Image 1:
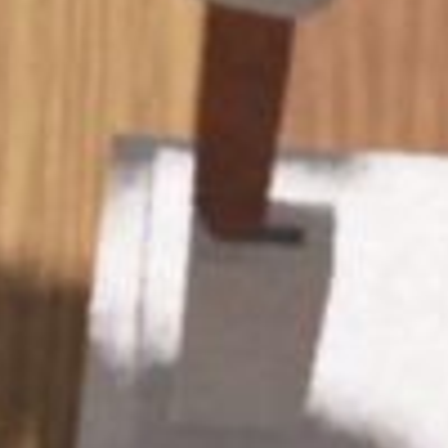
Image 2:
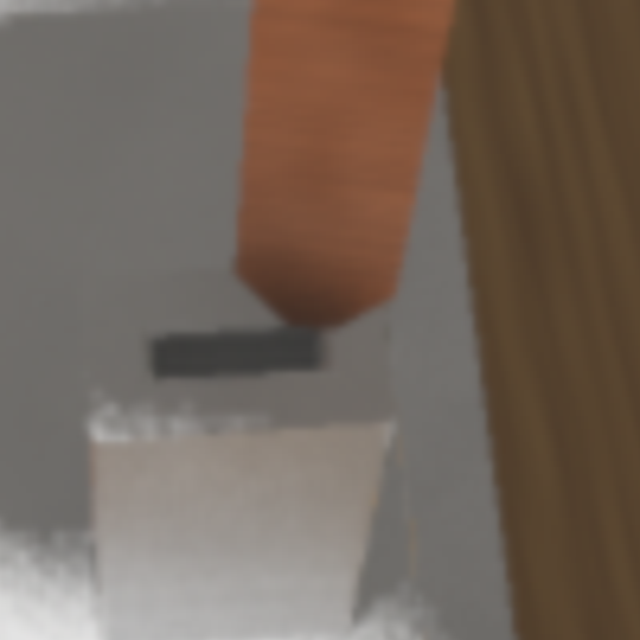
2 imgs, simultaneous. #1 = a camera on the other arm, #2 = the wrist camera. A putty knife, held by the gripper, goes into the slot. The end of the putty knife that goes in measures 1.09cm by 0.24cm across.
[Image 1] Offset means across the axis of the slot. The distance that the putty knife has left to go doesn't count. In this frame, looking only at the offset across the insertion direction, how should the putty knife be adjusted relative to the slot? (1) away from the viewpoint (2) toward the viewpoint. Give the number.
1

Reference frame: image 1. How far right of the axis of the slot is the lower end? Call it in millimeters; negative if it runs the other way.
-5

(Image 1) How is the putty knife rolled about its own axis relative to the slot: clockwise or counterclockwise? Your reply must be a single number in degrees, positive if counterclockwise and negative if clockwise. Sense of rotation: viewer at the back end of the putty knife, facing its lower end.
-12.0

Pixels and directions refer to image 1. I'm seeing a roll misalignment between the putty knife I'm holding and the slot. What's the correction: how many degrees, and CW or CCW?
12.0° CCW

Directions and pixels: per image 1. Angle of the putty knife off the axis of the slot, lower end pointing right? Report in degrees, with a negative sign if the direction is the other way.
0.0
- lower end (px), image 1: [225, 238]
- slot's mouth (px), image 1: [262, 231]
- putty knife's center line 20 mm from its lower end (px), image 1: [235, 153]
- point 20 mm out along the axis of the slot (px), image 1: [275, 147]
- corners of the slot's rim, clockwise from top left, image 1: [221, 218], [304, 225], [304, 245], [220, 238]
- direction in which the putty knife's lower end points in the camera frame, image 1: [0.03, 0.62, 0.78]
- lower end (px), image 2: [310, 320]
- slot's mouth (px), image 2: [237, 348]
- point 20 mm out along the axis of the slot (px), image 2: [247, 216]
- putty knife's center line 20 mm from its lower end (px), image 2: [328, 185]
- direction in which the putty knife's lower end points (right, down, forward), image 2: [-0.10, 0.42, 0.90]
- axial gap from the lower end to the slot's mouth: 0 mm
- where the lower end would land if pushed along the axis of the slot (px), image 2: [310, 321]
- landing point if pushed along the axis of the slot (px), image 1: [225, 239]
